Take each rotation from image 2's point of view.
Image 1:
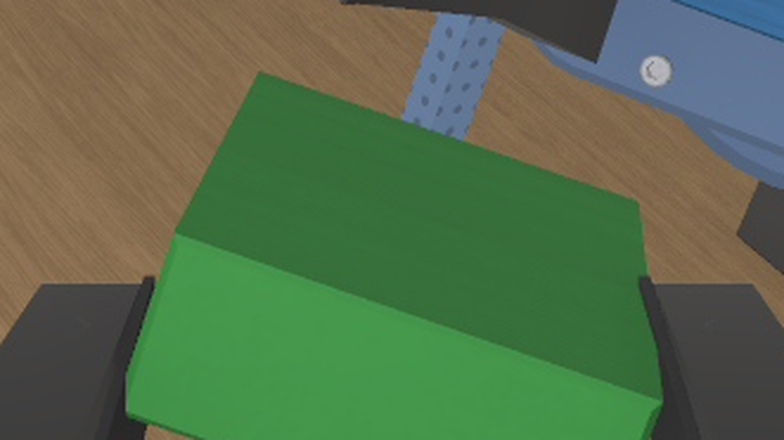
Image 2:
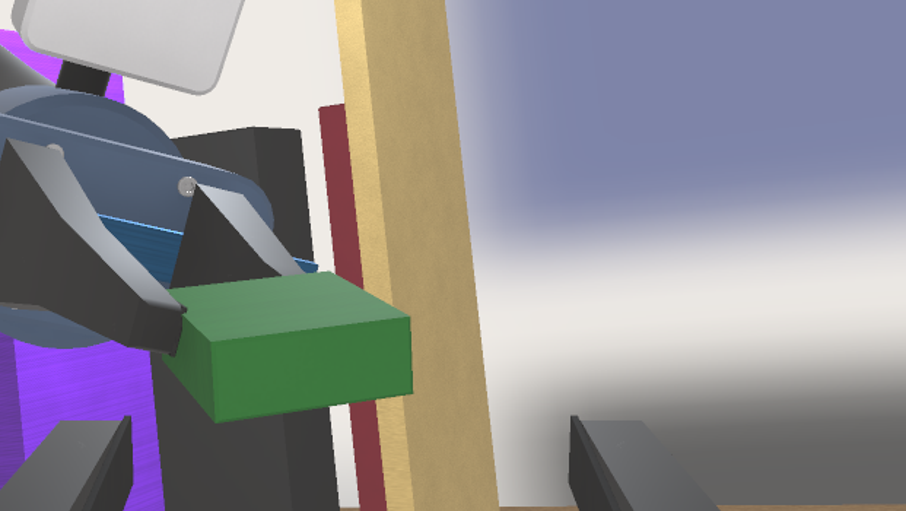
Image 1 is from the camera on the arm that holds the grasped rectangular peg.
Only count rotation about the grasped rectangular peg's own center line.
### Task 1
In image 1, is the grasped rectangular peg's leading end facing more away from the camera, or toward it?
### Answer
away
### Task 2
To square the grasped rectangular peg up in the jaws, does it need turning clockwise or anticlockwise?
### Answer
clockwise
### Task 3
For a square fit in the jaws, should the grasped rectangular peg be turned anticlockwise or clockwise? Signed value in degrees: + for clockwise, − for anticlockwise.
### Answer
19
